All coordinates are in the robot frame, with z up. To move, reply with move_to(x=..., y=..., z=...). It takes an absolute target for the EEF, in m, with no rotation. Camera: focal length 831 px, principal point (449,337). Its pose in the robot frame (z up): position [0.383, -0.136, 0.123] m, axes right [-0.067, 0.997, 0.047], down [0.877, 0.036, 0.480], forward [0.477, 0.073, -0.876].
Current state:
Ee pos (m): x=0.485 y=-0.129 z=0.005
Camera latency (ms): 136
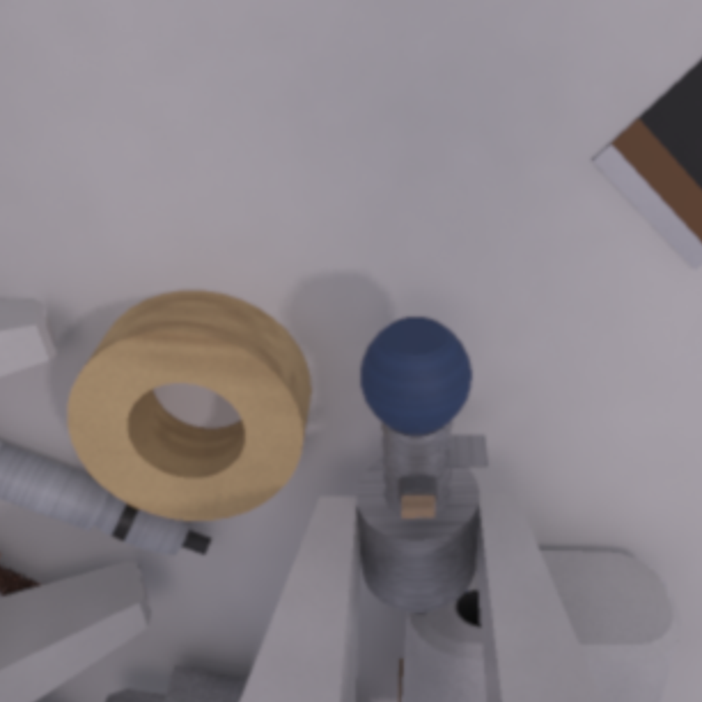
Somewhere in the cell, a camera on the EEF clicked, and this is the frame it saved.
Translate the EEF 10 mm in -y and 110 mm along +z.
move_to(x=0.485, y=-0.139, z=0.115)

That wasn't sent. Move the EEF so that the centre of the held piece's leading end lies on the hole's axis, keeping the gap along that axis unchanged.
move_to(x=0.485, y=-0.117, z=0.006)
